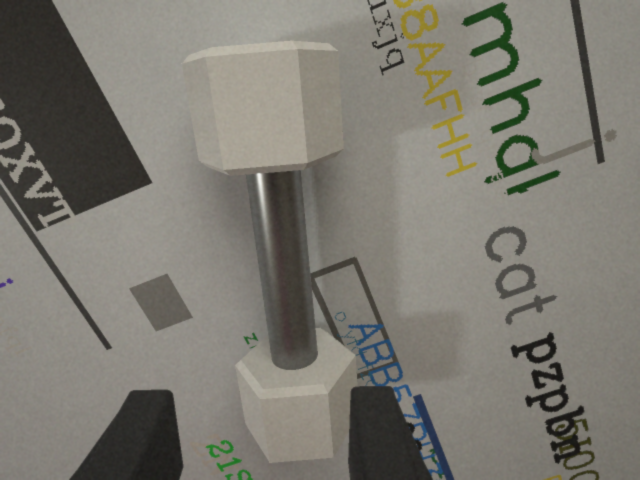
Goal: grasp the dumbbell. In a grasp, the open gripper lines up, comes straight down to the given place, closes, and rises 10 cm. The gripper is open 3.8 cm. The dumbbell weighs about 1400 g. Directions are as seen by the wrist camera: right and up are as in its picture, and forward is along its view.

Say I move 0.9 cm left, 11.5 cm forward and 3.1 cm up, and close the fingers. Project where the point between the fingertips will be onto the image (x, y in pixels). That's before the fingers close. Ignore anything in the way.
(276, 263)

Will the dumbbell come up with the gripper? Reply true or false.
true

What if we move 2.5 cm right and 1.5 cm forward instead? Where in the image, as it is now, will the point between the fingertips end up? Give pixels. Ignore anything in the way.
(368, 402)

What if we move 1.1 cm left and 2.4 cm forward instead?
(236, 390)
